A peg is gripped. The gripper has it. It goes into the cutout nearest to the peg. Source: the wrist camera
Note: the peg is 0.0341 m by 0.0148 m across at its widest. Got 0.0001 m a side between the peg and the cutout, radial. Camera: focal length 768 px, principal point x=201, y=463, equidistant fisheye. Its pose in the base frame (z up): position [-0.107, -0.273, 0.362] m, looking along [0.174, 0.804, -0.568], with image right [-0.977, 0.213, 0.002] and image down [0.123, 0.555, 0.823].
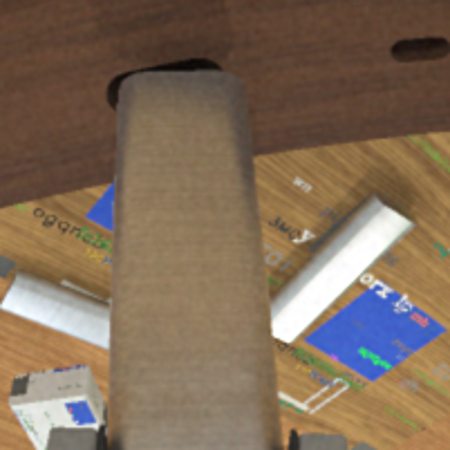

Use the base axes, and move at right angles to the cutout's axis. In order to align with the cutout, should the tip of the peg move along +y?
yes

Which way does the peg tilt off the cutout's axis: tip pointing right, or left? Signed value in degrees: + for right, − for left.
-3

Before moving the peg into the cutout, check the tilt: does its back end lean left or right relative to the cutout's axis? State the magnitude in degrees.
3° right

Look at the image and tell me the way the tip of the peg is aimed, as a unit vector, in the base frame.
[-0.01, -0.20, -0.98]

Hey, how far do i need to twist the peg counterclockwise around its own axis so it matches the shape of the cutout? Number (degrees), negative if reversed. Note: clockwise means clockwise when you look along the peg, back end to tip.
13

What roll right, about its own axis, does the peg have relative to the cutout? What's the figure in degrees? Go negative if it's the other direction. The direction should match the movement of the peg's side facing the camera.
13

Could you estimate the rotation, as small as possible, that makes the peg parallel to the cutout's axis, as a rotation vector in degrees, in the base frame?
[11, 0, 0]

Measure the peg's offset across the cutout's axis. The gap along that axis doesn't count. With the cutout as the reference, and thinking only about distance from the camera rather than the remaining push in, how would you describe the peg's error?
Closer to the camera than the target

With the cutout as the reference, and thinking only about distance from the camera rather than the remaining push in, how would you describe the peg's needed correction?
Further from the camera

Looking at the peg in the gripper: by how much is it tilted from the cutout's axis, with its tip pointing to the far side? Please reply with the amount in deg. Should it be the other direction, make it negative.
-11

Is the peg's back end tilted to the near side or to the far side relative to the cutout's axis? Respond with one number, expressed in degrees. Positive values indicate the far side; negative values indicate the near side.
11

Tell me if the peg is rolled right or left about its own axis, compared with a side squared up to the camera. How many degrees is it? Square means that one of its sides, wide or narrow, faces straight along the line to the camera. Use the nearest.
2° right

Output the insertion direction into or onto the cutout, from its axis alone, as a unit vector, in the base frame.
[0.00, 0.00, -1.00]

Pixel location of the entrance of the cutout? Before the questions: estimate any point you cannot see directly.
x=165, y=87

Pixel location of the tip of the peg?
x=182, y=92

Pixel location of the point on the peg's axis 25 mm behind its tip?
x=184, y=154

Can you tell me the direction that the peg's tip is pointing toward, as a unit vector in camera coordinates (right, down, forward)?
[-0.04, -0.92, 0.40]

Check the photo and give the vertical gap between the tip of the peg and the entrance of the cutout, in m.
0.0097

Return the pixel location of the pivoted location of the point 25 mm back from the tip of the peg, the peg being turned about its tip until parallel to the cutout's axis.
x=180, y=138

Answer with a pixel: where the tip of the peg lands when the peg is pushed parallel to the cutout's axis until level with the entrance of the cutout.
x=182, y=76

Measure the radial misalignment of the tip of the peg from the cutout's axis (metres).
0.0061
